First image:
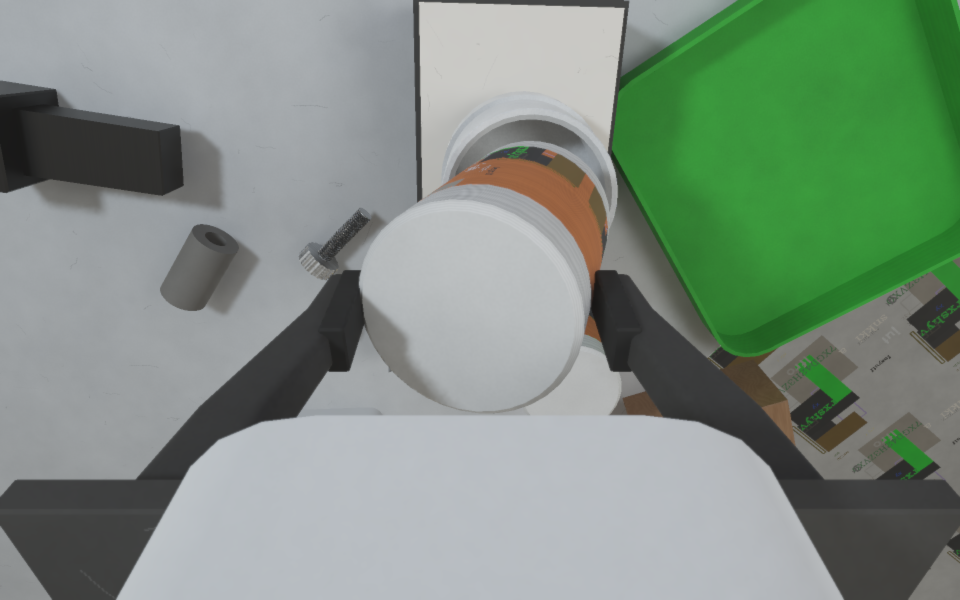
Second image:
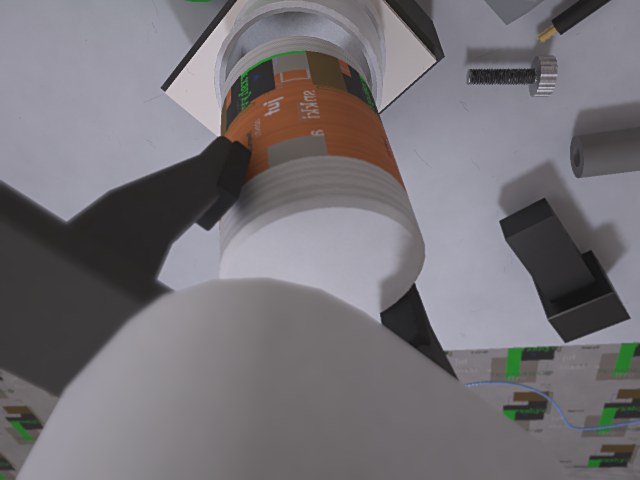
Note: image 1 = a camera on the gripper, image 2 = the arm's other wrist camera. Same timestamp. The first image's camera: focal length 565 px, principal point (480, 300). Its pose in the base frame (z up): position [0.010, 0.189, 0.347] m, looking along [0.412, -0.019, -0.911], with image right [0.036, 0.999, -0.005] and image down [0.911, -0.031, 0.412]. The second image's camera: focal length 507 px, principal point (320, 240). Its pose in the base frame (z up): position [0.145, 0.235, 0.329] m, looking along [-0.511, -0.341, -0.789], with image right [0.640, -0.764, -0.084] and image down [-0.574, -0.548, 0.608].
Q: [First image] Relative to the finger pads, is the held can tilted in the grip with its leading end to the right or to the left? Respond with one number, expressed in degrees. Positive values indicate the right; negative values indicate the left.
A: 16
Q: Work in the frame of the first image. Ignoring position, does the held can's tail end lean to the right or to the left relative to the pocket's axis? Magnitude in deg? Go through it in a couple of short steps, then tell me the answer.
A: Leading end at (531, 218)
50 mm back along its center line: (498, 266)
If it were straight, that would be at (545, 267)
The difference has a component of 44.7 px to the left
At about 3.46 px/mm, that's 44.7 / 3.46 = 12.9 mm
Its tail end leans asin(12.9 / 50) = 15° that way, so its leading end points to the right
Answer: left, 15 degrees
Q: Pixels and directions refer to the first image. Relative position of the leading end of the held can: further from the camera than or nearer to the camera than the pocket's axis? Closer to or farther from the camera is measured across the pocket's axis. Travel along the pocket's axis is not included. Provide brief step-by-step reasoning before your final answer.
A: The first image: leading end at (531, 218), pocket at (528, 200)
The second image: leading end at (296, 104), pocket at (297, 91)
Let g be the gap along the axis, d the offset away from the first image's camera, and s the offset to the right in the first image
s ≈ -0.8 mm
In the first image it looks 6.5 mm out along the axis: 0.26 g + 0.97 d + 0.01 s = 6.5
In the second image it looks 4.7 mm out along the axis: 0.38 g - 0.92 d - 0.1 s = 4.7
Solving: g = 17.2 mm, d = 2.1 mm
Answer: further
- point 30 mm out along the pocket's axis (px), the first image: (535, 222)
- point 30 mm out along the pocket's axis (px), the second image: (287, 122)
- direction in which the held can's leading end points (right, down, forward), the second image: [-0.12, -0.73, 0.67]
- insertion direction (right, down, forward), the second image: [0.08, -0.61, 0.79]
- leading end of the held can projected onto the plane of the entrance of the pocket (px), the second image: (301, 88)
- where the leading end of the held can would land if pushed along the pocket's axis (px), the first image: (528, 206)
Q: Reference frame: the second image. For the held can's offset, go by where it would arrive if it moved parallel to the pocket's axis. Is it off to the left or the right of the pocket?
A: right
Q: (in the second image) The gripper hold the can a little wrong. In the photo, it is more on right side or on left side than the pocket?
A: Right side
